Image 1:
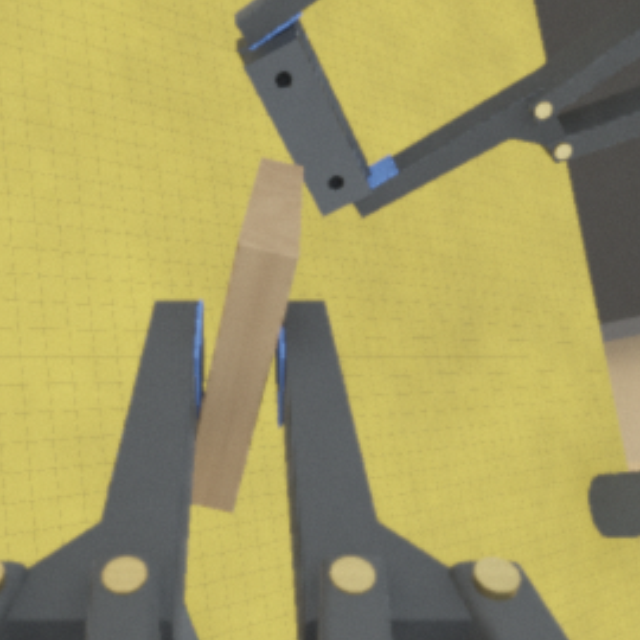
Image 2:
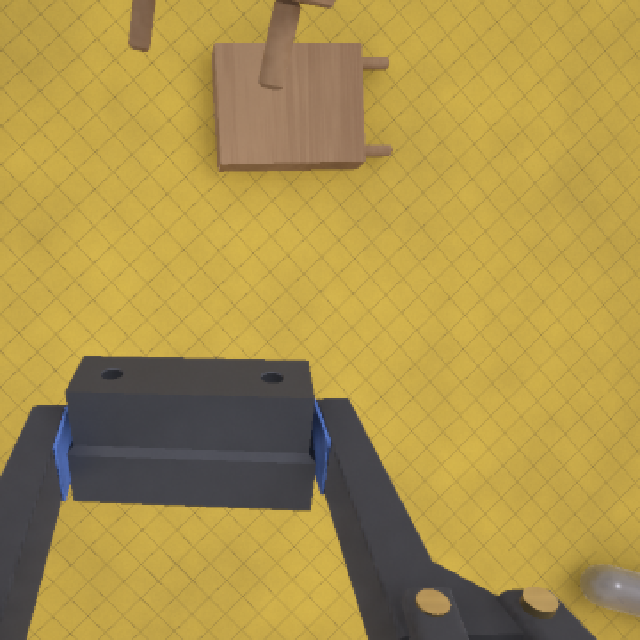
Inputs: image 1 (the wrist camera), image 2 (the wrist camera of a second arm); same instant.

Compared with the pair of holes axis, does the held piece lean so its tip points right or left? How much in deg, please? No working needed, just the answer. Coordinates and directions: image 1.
3° right

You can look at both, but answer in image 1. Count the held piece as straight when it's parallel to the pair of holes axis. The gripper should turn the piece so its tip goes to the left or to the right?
So the tip goes to the left.

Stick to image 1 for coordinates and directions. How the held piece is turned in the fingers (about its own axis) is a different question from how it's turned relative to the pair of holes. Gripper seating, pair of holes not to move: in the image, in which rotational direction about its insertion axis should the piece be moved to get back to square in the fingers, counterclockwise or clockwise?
Counterclockwise

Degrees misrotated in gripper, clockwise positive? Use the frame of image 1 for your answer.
+12°

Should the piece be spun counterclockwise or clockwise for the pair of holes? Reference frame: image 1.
Counterclockwise

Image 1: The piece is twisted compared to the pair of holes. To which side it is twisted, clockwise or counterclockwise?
Clockwise

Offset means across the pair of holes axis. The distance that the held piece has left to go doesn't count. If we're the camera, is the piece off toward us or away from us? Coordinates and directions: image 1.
away from us

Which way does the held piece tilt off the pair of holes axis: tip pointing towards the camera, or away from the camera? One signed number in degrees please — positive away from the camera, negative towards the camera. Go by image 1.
11
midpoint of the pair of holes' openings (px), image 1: (310, 133)
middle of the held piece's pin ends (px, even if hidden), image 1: (261, 246)
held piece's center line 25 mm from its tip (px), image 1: (254, 282)
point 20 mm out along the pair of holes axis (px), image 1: (316, 160)
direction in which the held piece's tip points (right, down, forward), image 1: [0.08, -0.40, 0.91]
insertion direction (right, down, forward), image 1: [0.00, -0.55, 0.83]
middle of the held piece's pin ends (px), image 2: (199, 67)
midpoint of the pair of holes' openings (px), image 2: (191, 375)
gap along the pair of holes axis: 5.62 cm
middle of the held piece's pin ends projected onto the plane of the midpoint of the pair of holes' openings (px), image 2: (202, 342)
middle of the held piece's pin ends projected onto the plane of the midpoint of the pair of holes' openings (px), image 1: (257, 156)

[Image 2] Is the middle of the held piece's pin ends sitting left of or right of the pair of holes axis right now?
right

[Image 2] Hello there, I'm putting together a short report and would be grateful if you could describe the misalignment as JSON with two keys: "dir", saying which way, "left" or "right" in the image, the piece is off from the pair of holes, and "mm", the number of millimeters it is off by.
{"dir": "right", "mm": 2.7}
